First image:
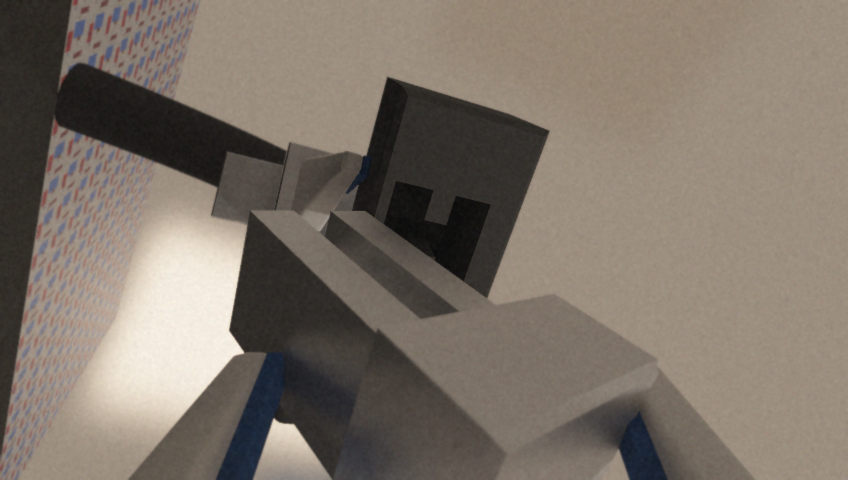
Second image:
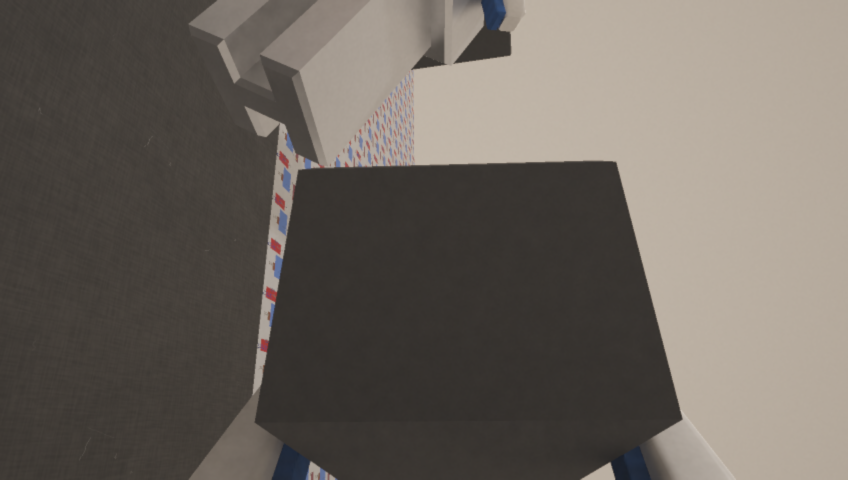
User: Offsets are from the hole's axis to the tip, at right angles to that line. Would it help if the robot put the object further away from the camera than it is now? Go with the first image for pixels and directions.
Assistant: Yes

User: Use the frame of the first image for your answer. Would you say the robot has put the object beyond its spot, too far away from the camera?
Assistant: No

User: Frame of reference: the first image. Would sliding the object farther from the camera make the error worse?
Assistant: No

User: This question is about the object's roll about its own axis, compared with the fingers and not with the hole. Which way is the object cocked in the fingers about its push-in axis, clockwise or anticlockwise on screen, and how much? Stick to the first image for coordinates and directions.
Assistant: clockwise, 22°

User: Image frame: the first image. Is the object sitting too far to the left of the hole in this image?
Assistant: Yes

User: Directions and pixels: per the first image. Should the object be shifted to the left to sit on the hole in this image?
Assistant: No

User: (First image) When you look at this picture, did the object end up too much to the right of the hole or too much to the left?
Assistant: left

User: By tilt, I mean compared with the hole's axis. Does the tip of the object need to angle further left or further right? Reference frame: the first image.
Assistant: Further right

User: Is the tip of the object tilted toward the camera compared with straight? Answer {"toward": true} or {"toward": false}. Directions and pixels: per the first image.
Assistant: {"toward": true}

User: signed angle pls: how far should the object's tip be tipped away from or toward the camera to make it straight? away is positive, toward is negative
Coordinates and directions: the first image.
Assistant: +16°
